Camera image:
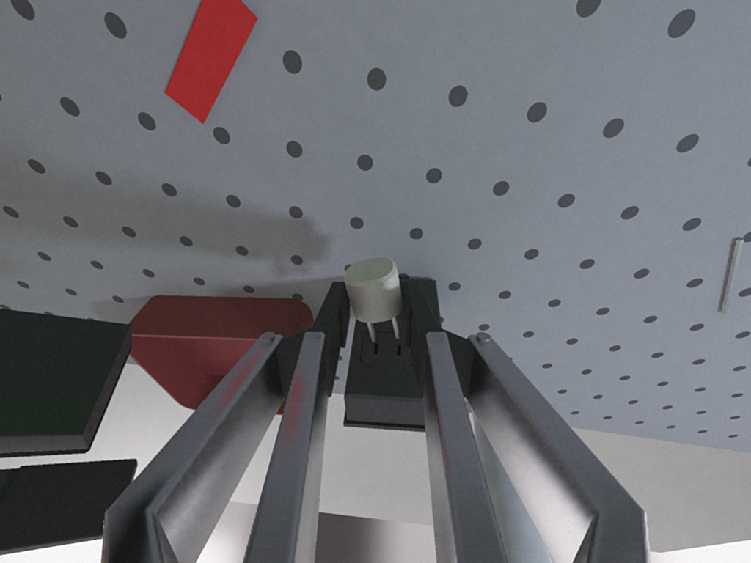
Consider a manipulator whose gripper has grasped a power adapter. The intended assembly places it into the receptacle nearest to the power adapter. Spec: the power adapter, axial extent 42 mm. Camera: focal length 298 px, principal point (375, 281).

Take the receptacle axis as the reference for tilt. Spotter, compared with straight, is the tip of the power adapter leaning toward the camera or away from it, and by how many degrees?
Toward the camera, 11°
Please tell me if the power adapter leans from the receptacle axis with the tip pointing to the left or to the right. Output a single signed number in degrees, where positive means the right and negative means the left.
12
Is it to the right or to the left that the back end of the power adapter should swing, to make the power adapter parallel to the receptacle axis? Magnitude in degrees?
Right, 12°
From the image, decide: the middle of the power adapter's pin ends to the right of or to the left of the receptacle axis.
Left
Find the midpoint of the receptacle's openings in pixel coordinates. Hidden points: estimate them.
(387, 348)
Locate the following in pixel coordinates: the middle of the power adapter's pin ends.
(385, 336)
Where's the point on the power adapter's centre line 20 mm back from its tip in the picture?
(378, 306)
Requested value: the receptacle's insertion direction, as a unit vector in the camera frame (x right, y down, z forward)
[0.00, 0.74, 0.67]
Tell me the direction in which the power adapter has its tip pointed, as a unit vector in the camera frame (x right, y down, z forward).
[0.19, 0.84, 0.50]
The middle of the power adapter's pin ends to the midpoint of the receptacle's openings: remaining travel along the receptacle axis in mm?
7.9 mm
